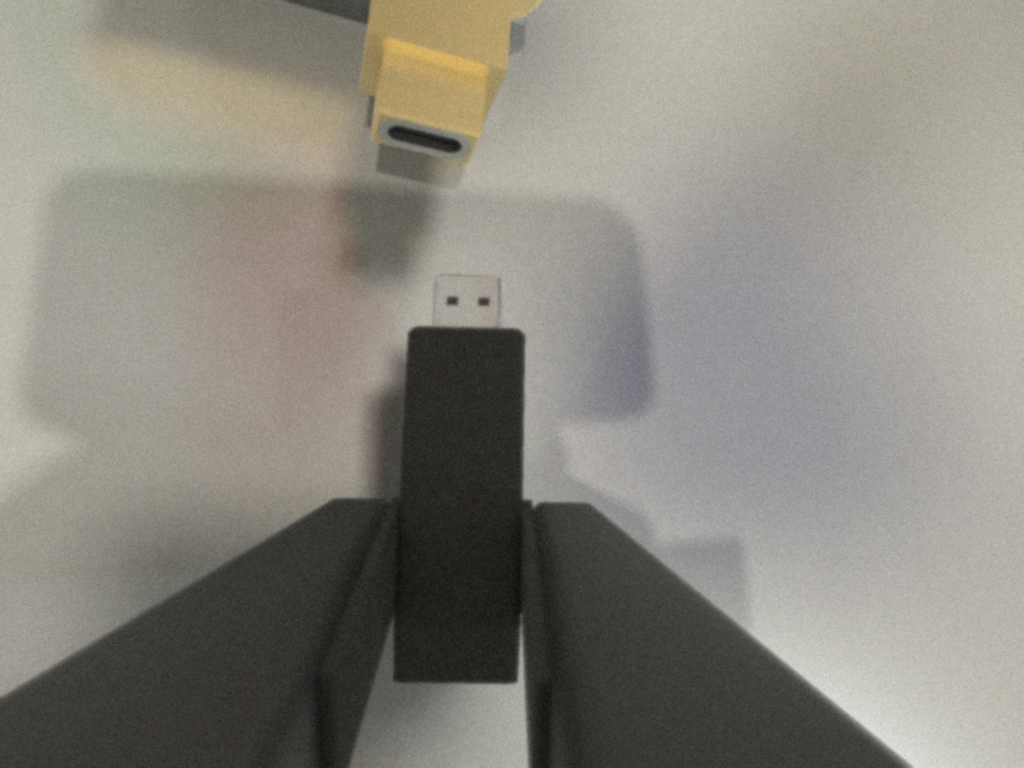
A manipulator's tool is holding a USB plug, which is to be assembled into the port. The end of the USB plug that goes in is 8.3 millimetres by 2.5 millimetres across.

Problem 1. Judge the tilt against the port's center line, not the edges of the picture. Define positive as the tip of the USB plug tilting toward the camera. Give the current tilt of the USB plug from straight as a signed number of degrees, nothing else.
5
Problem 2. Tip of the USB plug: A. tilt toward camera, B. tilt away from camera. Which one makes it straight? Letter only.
B
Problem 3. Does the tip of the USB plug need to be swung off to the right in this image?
Yes.
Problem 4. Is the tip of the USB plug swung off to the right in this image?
No.
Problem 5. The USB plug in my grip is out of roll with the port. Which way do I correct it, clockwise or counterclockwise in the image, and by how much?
Clockwise, by 17°.
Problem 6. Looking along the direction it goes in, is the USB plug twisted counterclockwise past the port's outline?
Yes.
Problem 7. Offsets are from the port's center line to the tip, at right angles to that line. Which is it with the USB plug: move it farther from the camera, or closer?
Move it closer to the camera, 5.7 mm.
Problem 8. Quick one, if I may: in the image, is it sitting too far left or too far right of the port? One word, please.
right
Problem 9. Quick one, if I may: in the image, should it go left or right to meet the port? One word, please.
left
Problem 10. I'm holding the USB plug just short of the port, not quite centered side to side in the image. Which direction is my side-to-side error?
Rightward.
